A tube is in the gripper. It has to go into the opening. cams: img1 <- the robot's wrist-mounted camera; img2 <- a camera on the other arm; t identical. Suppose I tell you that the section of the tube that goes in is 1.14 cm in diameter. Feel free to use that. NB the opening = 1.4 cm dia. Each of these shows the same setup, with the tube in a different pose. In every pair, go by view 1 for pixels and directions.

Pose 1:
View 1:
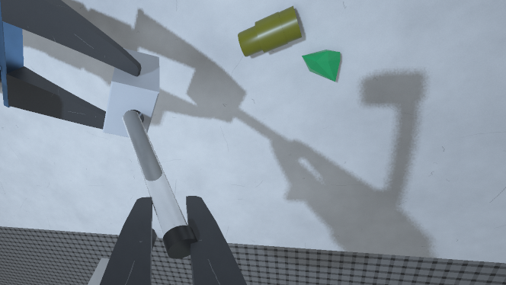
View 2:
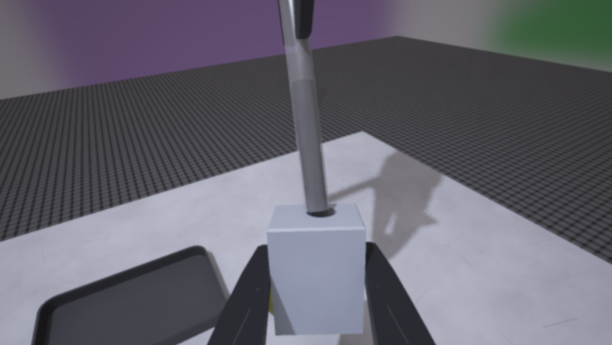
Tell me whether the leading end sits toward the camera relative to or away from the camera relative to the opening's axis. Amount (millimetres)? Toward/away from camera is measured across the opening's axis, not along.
toward, 2.1 mm

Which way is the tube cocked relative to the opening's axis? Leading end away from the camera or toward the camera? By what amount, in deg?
away, 4°

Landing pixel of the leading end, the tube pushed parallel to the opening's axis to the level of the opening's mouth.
(130, 115)

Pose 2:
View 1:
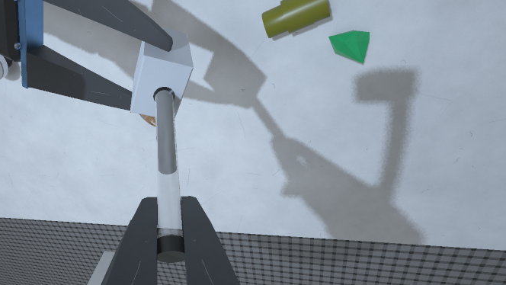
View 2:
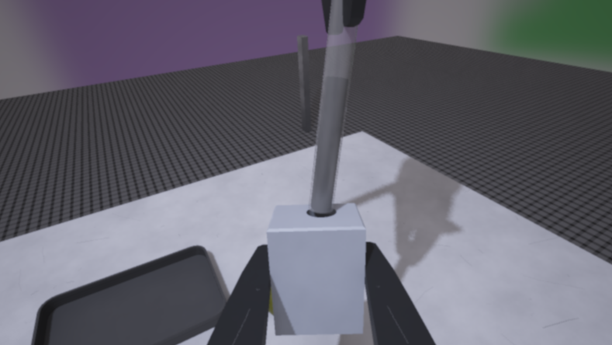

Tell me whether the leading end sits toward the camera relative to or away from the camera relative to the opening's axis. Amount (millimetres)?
toward, 0.4 mm

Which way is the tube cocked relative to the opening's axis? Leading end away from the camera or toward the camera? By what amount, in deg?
toward, 9°

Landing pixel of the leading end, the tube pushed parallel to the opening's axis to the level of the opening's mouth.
(164, 95)

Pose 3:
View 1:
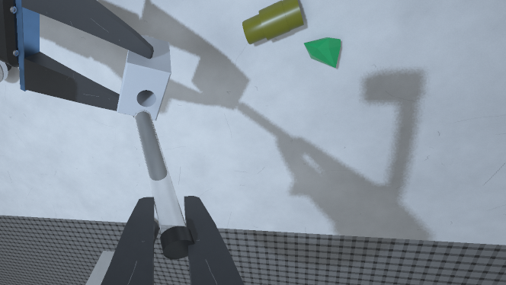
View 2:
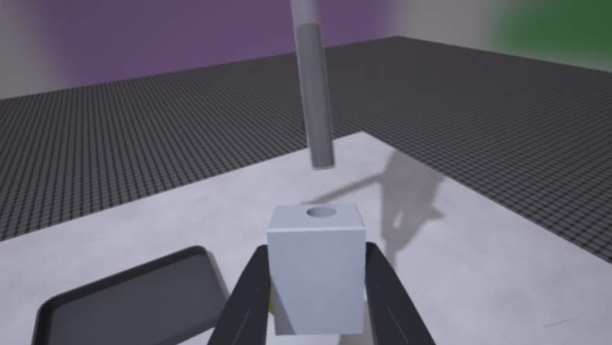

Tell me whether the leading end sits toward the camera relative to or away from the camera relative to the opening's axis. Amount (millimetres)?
away, 1.0 mm

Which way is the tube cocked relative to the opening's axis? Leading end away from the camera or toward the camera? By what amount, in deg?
away, 3°

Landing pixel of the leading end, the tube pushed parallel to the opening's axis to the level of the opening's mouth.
(143, 99)

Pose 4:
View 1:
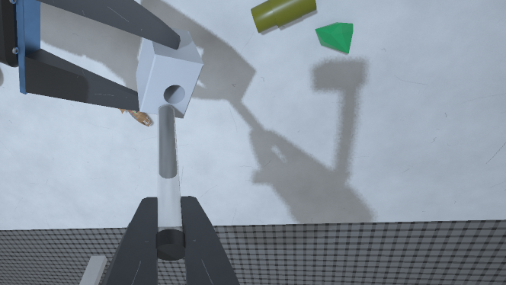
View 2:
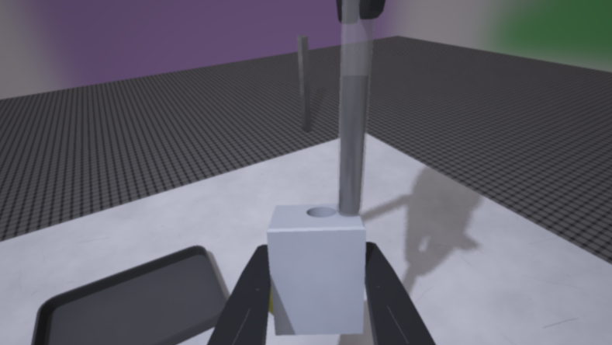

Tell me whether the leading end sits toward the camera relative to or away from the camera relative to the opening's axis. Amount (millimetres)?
away, 10.2 mm

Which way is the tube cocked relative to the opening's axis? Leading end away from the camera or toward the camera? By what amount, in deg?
away, 2°

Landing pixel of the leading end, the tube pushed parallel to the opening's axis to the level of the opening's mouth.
(165, 110)

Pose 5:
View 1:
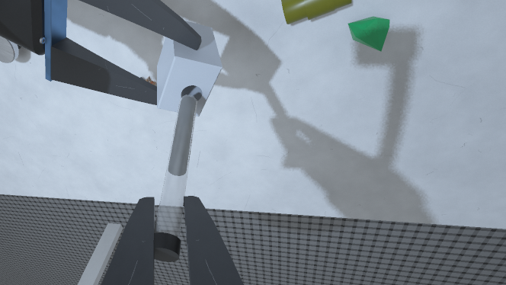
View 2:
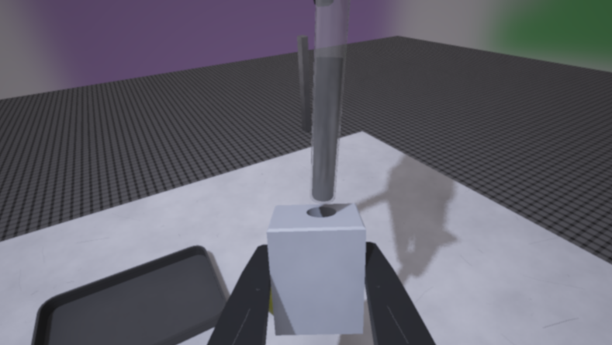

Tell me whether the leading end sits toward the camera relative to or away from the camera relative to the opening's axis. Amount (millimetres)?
toward, 0.6 mm

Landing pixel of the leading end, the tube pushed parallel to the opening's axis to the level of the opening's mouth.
(187, 94)

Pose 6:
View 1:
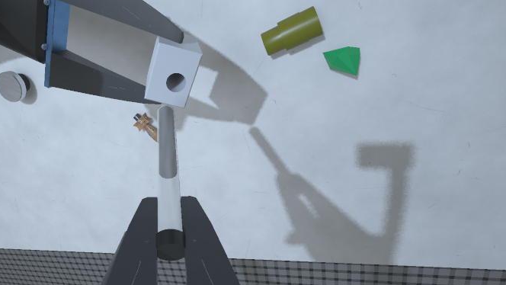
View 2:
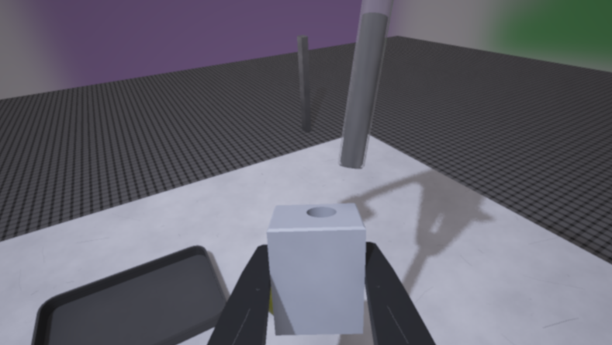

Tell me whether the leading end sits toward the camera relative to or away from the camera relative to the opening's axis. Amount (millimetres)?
away, 10.8 mm

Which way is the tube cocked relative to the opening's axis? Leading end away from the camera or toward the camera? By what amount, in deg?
toward, 9°

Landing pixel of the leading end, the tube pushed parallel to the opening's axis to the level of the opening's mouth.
(165, 98)
